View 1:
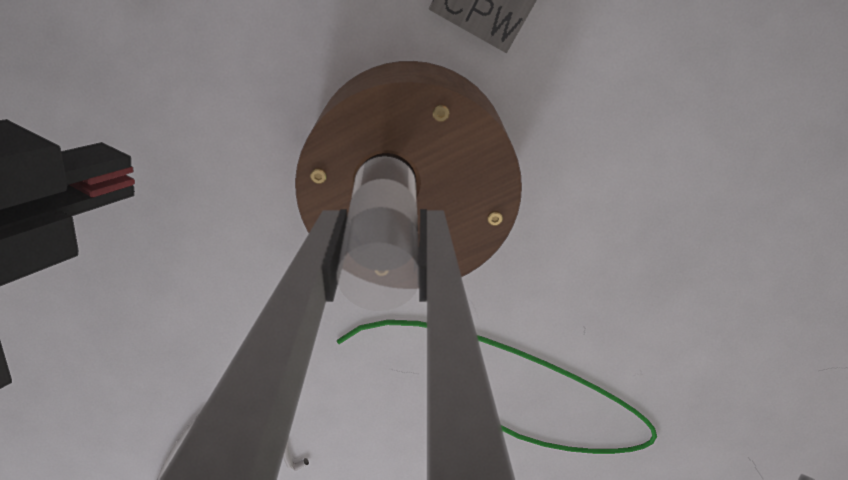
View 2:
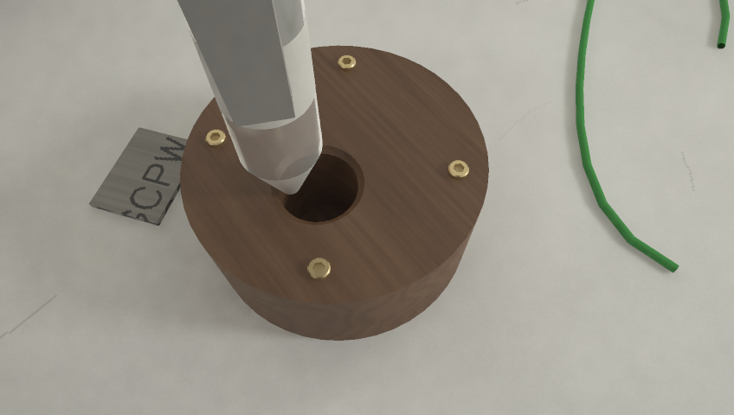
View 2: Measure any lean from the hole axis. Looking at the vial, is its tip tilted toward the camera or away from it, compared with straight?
toward

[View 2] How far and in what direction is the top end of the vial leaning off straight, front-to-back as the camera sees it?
1.6° away from the camera

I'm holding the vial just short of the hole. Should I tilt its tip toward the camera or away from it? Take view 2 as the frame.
Away from the camera.

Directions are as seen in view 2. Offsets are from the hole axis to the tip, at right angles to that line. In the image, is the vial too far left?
Yes

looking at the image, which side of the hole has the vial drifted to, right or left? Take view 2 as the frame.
left
